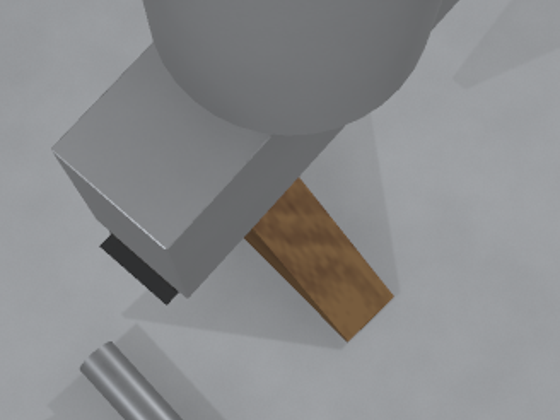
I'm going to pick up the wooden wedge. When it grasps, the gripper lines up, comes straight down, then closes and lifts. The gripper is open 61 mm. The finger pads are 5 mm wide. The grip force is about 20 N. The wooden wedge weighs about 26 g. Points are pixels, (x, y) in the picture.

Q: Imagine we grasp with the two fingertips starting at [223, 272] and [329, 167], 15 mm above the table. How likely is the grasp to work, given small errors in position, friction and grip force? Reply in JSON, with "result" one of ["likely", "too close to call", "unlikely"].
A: {"result": "likely"}
